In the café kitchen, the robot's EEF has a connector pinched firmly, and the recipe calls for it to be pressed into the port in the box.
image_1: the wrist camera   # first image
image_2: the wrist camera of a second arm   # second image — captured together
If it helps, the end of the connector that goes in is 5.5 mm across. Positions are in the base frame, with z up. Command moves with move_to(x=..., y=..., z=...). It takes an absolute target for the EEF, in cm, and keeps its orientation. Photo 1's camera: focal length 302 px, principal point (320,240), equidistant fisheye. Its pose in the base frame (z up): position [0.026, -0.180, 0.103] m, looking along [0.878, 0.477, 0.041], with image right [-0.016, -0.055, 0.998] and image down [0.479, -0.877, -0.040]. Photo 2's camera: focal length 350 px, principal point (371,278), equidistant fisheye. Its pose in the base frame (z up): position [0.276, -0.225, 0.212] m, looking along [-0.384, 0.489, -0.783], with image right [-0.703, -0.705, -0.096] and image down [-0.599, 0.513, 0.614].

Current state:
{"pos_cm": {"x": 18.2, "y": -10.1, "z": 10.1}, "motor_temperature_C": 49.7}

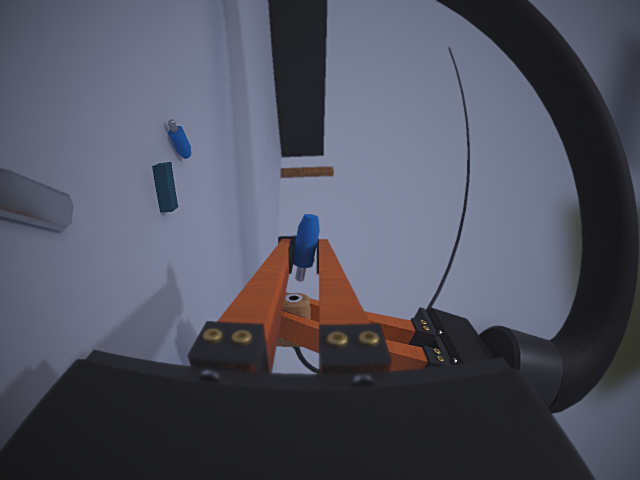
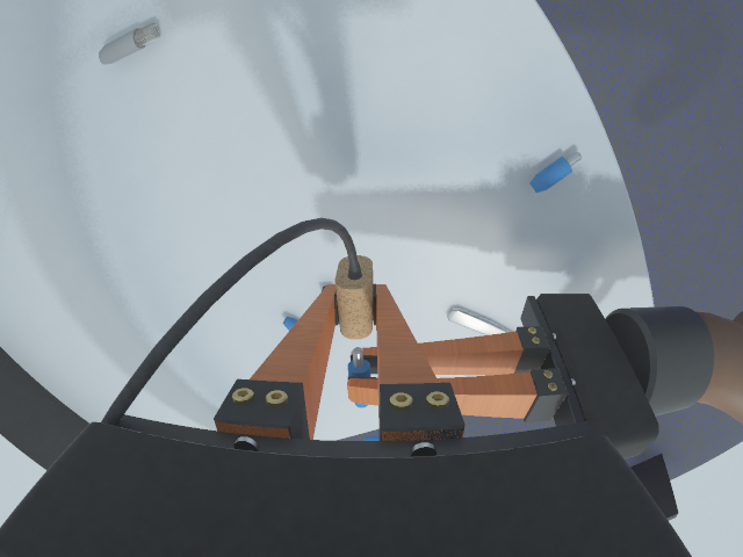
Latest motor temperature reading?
49.7 C
